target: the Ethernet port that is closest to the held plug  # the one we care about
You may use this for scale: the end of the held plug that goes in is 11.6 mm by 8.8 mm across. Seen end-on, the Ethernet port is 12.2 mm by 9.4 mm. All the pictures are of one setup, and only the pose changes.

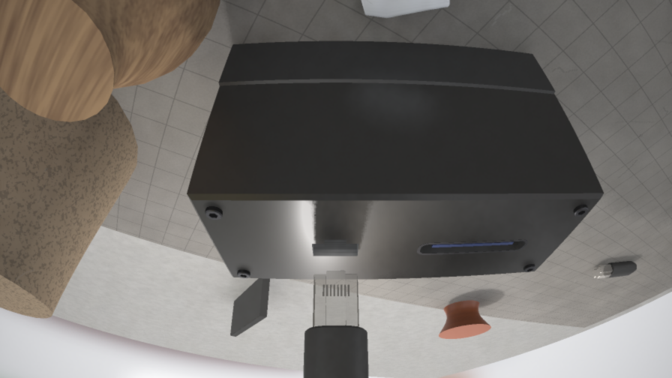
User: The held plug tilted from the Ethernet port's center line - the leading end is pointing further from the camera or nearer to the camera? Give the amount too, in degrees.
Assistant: 0°
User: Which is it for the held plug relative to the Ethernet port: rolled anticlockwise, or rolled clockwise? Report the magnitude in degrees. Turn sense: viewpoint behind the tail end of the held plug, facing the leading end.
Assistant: anticlockwise, 1°
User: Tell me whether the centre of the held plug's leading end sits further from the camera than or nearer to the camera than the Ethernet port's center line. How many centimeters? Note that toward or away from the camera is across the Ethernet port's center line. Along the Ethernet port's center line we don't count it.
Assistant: further, 0.53 cm
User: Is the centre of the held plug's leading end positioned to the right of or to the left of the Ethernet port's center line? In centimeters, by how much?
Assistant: right, 0.02 cm
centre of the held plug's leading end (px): (335, 278)

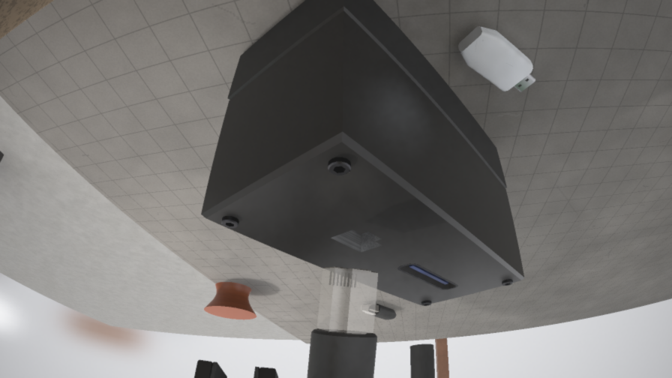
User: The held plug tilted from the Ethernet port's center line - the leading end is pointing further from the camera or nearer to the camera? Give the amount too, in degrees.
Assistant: nearer, 15°
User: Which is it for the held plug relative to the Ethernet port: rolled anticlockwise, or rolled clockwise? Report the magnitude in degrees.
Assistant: anticlockwise, 21°
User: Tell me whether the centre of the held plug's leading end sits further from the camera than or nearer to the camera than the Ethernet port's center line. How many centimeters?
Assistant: nearer, 0.35 cm
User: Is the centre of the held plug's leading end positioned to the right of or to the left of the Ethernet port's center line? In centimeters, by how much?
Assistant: left, 0.16 cm
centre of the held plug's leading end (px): (350, 269)

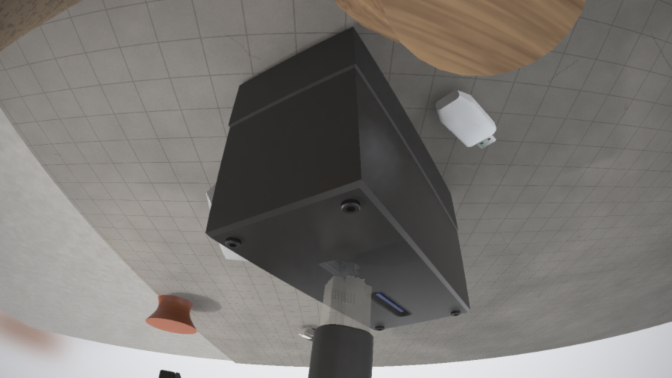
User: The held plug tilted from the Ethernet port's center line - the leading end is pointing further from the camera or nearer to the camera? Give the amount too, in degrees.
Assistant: further, 7°
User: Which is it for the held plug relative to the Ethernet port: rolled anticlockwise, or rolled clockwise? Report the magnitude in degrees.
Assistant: anticlockwise, 38°
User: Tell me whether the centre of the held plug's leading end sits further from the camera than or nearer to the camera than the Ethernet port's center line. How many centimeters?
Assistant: nearer, 0.14 cm
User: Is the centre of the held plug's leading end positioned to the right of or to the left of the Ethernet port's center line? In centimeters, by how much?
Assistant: right, 0.25 cm
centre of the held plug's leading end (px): (348, 285)
